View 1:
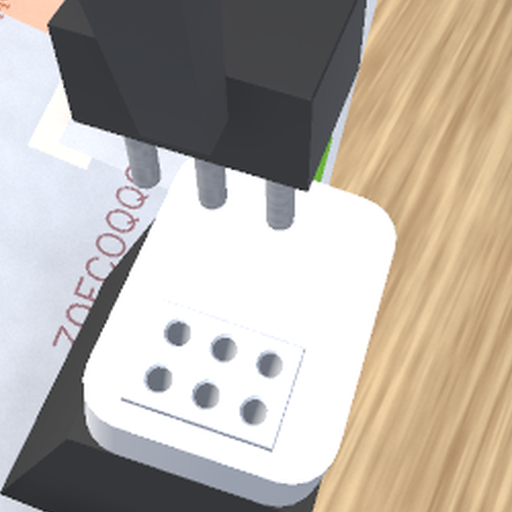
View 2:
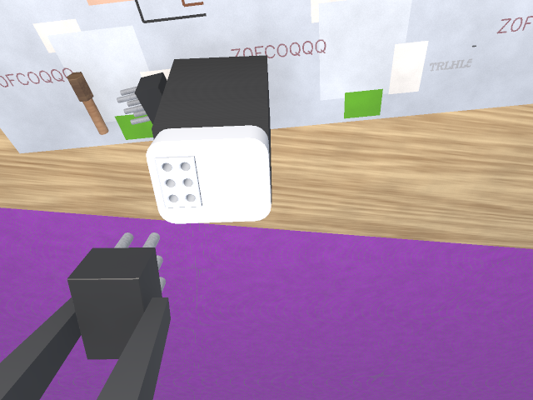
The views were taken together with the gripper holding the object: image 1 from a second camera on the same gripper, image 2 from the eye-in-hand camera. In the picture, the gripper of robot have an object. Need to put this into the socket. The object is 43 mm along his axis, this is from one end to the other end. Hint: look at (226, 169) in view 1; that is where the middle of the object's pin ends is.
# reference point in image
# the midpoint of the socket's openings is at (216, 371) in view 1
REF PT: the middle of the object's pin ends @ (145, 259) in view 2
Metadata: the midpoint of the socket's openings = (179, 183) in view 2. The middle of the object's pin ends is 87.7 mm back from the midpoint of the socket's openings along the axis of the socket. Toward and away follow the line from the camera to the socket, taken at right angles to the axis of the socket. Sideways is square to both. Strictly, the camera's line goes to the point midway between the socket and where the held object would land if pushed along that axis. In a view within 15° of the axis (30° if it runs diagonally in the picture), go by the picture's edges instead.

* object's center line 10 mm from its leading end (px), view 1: (224, 135)
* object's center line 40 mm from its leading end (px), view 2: (114, 316)
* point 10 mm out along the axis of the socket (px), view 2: (175, 191)
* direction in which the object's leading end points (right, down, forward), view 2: [-0.02, -0.40, 0.92]
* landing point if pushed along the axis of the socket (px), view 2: (181, 174)
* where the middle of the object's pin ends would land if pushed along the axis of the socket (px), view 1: (193, 350)

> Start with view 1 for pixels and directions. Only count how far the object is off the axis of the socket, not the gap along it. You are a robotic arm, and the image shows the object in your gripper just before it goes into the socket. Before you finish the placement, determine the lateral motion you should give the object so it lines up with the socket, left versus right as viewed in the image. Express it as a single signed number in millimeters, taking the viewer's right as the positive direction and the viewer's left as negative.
+6.6 mm

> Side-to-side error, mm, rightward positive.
-6.6 mm

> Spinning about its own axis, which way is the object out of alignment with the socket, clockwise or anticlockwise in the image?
It's out clockwise.

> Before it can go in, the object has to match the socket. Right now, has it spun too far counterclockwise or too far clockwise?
clockwise

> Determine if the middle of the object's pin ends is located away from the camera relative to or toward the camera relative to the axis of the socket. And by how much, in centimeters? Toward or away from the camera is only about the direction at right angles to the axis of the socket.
away, 0.40 cm

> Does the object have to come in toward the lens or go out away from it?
in
